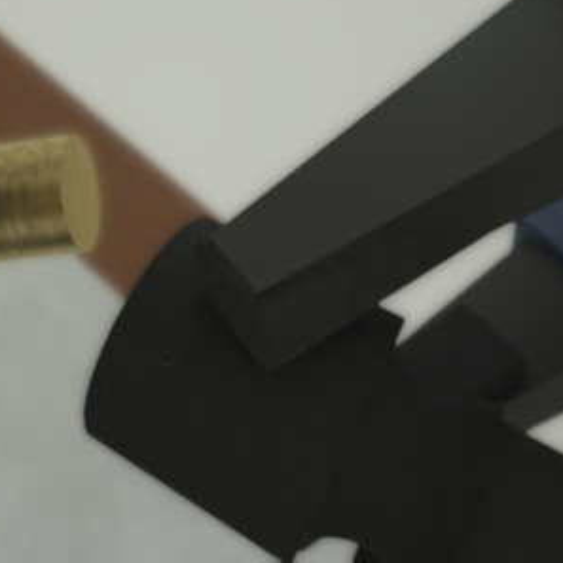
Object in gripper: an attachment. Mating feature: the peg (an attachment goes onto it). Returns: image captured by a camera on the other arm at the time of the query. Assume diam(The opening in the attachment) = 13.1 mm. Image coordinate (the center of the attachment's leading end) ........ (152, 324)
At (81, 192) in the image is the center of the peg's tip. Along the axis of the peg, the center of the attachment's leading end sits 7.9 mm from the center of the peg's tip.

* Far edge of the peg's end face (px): (99, 194)
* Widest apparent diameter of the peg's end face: 120 px
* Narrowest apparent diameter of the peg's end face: 38 px
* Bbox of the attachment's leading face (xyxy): [80, 215, 212, 435]
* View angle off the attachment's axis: 75°
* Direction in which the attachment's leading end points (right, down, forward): [-0.85, -0.39, 0.35]
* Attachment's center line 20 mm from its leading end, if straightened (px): (371, 304)
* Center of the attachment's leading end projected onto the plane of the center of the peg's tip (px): (72, 331)
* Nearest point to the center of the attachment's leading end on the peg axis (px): (154, 183)

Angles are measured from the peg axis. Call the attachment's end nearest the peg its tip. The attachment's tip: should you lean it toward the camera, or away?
toward

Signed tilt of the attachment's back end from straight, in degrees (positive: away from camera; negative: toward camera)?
-7°

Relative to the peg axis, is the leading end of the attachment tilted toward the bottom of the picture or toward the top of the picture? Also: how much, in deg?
Up, 32°

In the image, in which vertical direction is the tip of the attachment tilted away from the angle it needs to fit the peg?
Up

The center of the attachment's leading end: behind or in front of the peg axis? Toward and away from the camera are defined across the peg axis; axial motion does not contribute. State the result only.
In front

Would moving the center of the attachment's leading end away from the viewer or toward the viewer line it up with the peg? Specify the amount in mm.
Away, 6.3 mm
